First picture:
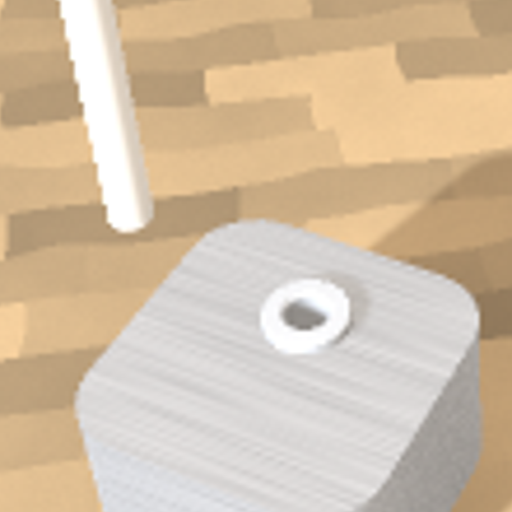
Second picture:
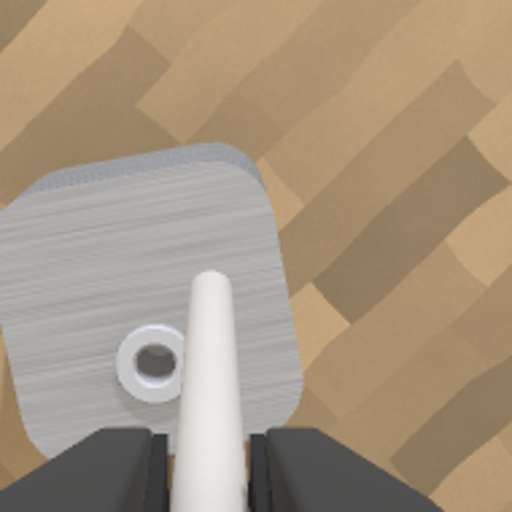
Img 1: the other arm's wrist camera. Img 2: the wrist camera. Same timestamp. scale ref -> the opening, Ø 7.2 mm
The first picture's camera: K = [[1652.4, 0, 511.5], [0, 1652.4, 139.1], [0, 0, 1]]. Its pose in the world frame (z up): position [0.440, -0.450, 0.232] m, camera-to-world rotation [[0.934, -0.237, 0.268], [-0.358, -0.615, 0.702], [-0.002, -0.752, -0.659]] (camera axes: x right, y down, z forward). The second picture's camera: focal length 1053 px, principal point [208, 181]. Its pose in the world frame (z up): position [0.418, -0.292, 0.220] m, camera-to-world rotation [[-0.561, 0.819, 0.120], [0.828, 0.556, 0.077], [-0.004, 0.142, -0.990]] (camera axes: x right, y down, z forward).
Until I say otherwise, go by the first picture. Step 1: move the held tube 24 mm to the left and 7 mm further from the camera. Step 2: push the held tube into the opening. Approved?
No. That move goes the wrong way. Shift the held tube 24 mm to the right and 7 mm further from the camera. Then push it straight in.
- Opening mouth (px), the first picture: [306, 310]
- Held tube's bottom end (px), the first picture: [131, 215]
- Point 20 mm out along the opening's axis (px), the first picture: [295, 221]
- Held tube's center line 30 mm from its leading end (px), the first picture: [96, 50]
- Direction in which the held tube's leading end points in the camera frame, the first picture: [0.00, 0.75, 0.66]
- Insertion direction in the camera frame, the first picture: [0.00, 0.75, 0.66]
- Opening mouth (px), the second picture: [155, 366]
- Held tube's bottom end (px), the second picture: [210, 291]
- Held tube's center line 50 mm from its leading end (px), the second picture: [210, 414]
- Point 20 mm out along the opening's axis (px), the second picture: [148, 404]
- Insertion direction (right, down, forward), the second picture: [0.00, -0.14, 0.99]
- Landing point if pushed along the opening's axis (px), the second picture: [211, 246]
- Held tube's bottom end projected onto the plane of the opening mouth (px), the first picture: [164, 369]
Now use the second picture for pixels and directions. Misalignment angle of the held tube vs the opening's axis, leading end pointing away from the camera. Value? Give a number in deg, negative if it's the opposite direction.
0
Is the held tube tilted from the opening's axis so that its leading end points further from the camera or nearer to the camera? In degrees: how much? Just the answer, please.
0°
